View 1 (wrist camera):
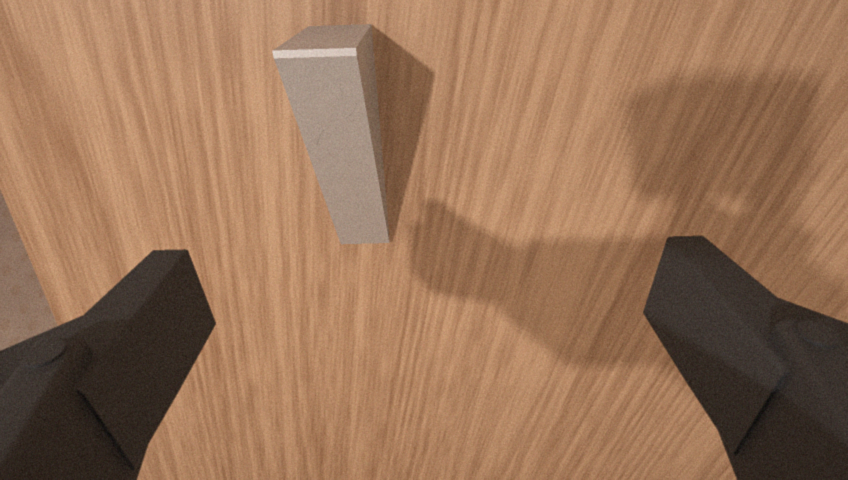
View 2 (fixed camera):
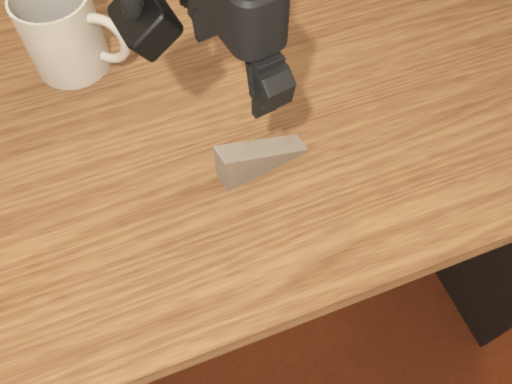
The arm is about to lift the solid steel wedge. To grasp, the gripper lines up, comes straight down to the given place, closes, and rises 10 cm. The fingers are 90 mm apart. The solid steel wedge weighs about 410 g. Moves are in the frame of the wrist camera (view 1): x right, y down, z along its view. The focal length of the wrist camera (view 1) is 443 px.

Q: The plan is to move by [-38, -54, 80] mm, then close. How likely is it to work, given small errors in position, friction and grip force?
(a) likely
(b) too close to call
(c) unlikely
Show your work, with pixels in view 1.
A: Open fingertips: [207, 125] and [443, 118]
Their height above the table: 9 mm
Way in: clear.
The fingers overlap it by 28 mm from their tips.
Width at the pads: 22 mm
Once gripped, the pads press on it head-on.
Weight: about 410 g
Center of mass: [345, 128], 1 mm horizontally from the middle of where it's gripped
The pads can hold that.
Answer: a

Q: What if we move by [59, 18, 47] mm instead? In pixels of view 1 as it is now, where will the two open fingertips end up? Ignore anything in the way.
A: [473, 331] and [769, 324]
